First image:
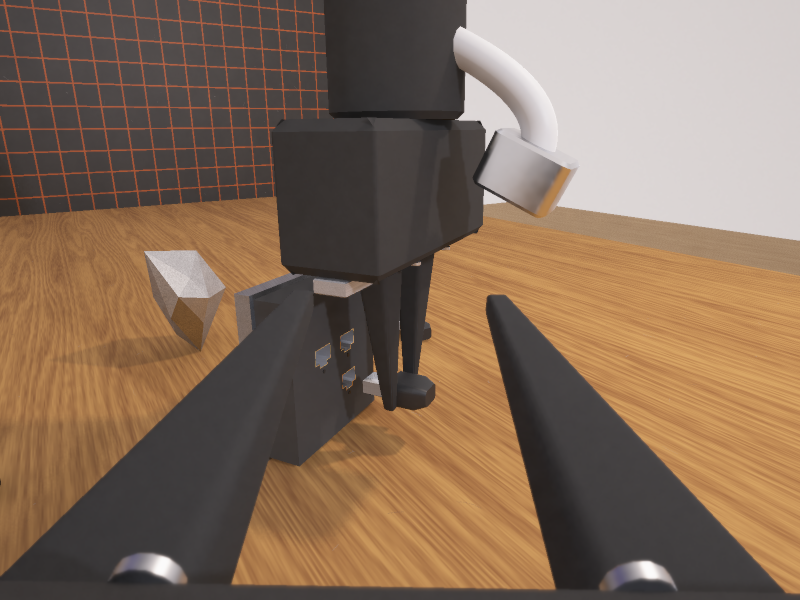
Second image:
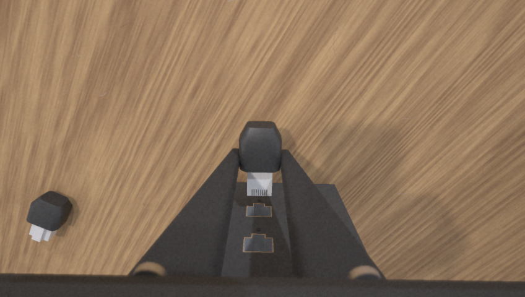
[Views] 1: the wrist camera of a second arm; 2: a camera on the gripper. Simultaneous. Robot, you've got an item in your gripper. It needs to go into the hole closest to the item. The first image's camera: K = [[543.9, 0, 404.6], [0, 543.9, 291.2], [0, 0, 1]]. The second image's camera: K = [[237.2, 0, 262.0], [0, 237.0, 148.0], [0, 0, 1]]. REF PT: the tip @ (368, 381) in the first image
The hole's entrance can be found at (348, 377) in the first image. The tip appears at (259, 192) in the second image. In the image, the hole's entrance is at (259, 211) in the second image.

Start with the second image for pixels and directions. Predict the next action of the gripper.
It's lined up and straight, so slide it straight in.
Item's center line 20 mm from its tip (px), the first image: (402, 389)
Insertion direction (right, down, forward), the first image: [-0.90, -0.12, 0.42]
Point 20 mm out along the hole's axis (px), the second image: (259, 178)
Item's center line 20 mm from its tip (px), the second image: (260, 156)
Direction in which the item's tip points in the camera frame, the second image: [-0.02, 0.90, 0.44]
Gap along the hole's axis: 11.7 mm
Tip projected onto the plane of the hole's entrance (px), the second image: (259, 210)
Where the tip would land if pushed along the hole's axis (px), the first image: (348, 377)
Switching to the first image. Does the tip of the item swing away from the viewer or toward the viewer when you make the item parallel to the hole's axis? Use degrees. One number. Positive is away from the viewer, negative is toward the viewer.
0
